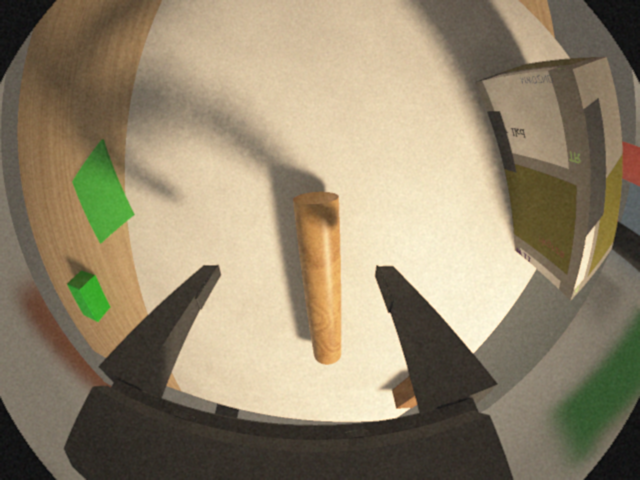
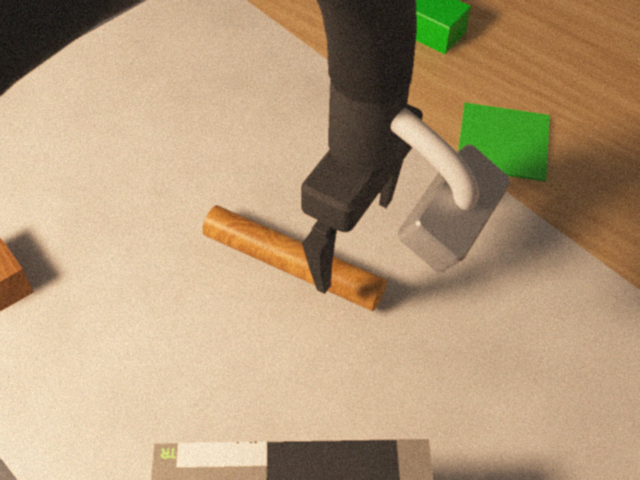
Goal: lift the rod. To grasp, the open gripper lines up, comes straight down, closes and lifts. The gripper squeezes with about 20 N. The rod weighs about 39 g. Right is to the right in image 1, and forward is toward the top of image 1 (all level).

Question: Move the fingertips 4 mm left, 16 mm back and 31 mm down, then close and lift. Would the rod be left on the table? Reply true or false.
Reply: false

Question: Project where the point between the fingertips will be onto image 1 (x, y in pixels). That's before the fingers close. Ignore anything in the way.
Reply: [294, 264]

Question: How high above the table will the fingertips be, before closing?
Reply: 12 mm
